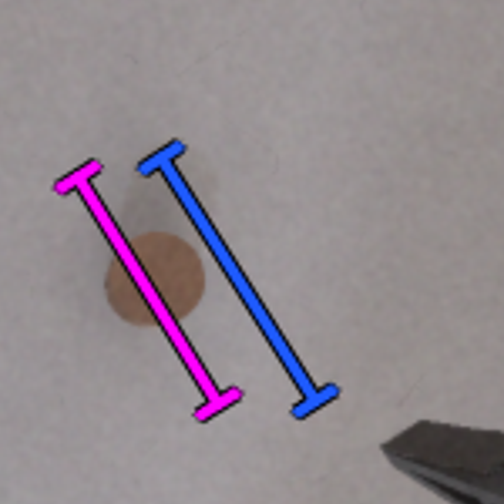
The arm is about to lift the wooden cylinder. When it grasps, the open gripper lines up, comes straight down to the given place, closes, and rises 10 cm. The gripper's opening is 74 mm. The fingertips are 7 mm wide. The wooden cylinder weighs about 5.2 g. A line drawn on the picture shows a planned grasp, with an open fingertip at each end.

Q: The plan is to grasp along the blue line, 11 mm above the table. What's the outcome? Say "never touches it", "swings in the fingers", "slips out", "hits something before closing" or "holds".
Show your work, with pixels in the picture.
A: Open fingertips: (161, 158) and (315, 401)
Way in: clear.
Between the pads: nothing. They close 4 mm to the side of it.
Answer: never touches it
